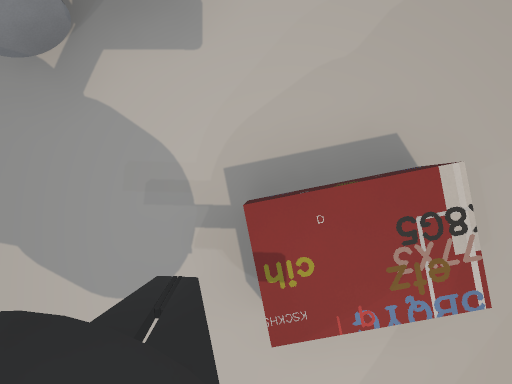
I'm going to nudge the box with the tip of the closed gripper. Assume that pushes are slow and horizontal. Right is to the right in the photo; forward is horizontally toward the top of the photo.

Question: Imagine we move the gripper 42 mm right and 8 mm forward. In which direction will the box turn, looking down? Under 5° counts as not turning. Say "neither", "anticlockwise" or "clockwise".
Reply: neither

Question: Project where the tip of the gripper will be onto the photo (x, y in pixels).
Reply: [276, 262]

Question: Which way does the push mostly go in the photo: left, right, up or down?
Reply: right

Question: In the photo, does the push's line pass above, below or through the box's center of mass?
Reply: Through it

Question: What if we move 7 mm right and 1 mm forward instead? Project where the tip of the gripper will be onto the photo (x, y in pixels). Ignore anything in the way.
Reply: [193, 278]
